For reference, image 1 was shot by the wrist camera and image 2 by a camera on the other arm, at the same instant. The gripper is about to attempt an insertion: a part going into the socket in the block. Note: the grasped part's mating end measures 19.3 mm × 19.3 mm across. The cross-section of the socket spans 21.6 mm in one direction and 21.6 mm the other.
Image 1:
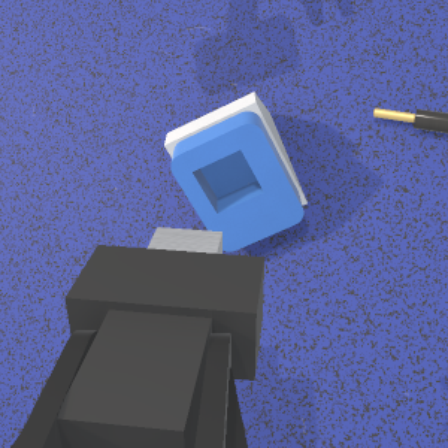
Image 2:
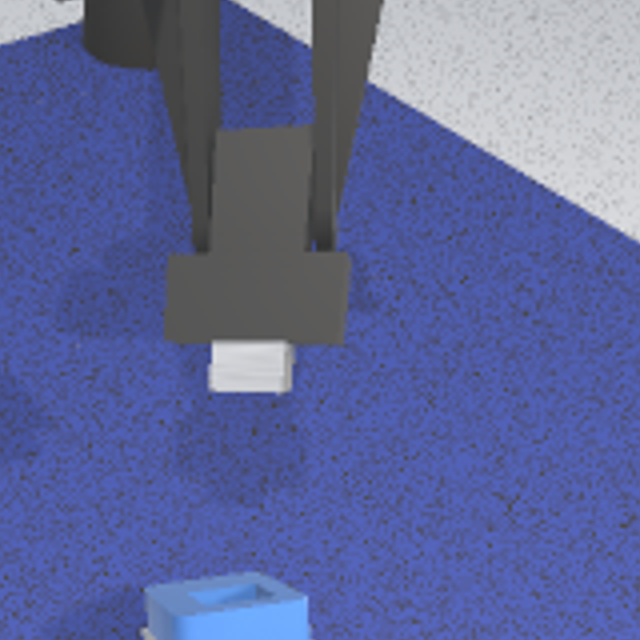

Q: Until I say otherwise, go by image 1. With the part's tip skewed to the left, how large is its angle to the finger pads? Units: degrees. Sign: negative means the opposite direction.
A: -5
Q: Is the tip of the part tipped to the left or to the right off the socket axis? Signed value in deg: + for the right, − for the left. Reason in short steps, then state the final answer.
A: Tip at [191, 255]
50 mm back along its center line: [143, 391]
If it were straight, that would be at [178, 391]
The difference has a component of 34.6 px to the left
At about 4.66 px/mm, that's 34.6 / 4.66 = 7.4 mm
Its back end leans asin(7.4 / 50) = 9° that way, so its tip points to the right
Answer: 9
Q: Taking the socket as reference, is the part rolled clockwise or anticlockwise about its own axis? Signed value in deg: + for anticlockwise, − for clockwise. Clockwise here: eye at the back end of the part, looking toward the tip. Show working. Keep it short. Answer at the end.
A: Across its tip, its midline runs from [161, 253] to [221, 257]
Matched to the socket, that would run from [165, 264] to [218, 245]
So it's rolled about 27° clockwise
Answer: -27
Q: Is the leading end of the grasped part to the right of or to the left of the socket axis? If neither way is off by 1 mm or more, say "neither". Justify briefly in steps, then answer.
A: Tip at [191, 255], socket at [228, 182]
Gap along the axis ≈ 58.6 mm
Pushed straight in, it lands at [199, 168]
Its miss has a component of 29.4 px to the left
Scale that way ≈ 2.51 px/mm
Offset = 29.4 / 2.51 = 11.7 mm
Answer: left
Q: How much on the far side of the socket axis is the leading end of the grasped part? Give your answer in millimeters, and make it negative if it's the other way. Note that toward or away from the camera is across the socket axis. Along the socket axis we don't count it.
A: -5.8
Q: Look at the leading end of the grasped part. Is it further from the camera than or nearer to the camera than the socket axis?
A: nearer
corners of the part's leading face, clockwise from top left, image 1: [159, 227], [221, 231], [221, 282], [162, 277]
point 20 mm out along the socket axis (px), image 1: [228, 207]
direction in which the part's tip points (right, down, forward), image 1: [0.09, -0.42, 0.90]
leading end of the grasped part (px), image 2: [250, 391]
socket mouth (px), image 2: [231, 594]
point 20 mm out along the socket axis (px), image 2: [225, 528]
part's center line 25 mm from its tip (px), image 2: [257, 296]
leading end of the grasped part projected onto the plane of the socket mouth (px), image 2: [266, 597]
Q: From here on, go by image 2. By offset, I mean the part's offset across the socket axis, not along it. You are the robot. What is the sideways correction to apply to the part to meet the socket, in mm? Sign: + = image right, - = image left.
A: -10.1 mm
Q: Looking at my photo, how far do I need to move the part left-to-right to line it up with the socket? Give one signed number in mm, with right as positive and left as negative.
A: -10.1 mm
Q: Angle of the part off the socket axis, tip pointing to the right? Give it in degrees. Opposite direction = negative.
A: -9
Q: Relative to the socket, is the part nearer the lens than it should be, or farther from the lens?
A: Nearer
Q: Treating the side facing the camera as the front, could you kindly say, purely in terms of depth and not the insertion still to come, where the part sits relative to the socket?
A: In front of it
